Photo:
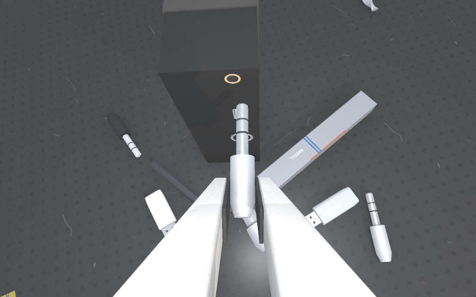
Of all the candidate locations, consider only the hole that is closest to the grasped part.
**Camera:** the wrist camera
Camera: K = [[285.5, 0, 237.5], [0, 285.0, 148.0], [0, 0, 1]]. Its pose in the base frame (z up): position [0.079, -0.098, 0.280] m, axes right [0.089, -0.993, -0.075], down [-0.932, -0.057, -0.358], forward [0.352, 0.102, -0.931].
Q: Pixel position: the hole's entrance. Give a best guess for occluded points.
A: [232, 78]
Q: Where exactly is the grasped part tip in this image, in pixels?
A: [242, 104]
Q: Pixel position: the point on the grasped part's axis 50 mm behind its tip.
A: [242, 196]
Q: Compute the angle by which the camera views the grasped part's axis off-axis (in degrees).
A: 64 deg
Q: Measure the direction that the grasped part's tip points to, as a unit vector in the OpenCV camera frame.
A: [0.00, -0.95, 0.31]
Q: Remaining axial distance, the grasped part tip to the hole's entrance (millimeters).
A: 14.3 mm
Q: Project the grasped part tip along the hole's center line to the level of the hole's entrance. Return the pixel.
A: [241, 82]
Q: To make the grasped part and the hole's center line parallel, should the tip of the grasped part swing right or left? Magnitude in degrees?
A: 0 deg
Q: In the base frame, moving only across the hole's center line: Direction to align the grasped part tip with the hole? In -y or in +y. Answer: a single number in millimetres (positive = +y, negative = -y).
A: 4.9
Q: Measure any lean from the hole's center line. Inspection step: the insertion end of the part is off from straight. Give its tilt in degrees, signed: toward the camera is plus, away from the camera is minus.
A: 3°
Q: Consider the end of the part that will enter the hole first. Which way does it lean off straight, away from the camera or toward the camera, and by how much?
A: Toward the camera, 3°
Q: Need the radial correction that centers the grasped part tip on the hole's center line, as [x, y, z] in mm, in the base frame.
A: [-0.5, 4.9, 4.1]
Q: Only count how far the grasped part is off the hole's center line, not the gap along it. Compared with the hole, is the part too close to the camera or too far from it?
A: Too far
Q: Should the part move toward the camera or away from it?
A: toward
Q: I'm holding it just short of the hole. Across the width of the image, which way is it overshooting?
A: To the right.
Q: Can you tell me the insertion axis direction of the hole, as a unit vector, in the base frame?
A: [1.00, 0.09, 0.00]
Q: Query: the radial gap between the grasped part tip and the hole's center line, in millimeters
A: 6.4 mm
